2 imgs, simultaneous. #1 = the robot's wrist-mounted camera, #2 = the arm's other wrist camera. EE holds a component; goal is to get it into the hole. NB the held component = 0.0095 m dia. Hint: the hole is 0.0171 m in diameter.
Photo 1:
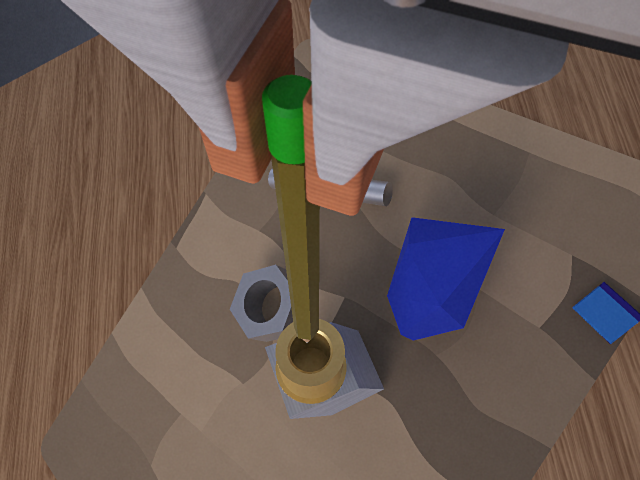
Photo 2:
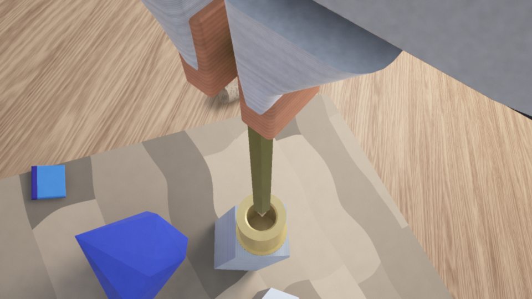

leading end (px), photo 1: x=307, y=341
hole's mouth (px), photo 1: x=310, y=350
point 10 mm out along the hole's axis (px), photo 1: x=309, y=344
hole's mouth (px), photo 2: x=261, y=215
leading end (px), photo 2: x=262, y=215
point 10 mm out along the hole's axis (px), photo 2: x=261, y=210
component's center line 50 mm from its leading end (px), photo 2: x=261, y=179
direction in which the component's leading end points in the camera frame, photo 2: [0.00, 0.47, 0.88]
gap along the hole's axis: 6.8 mm
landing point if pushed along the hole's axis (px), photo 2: x=262, y=219
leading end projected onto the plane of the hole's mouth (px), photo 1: x=307, y=346
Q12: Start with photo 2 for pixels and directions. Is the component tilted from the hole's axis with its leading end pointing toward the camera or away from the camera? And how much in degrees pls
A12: 0°
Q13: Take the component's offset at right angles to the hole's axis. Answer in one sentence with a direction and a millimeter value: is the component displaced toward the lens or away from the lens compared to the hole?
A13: It is displaced 2.2 mm toward the lens.
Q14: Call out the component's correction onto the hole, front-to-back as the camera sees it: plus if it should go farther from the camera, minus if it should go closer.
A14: +2.2 mm
